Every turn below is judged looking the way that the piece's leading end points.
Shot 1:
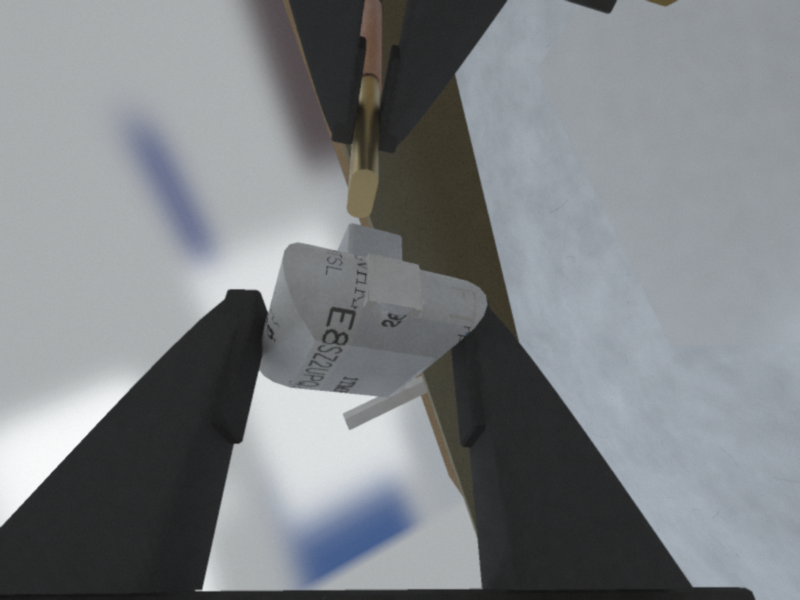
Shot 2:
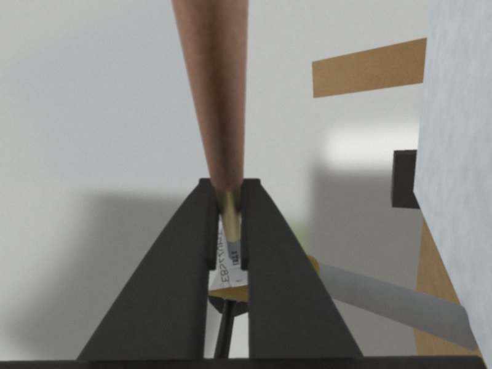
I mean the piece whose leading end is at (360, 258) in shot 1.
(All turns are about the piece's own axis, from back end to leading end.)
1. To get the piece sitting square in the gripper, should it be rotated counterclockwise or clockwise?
counterclockwise
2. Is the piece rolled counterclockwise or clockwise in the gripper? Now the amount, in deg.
19° clockwise
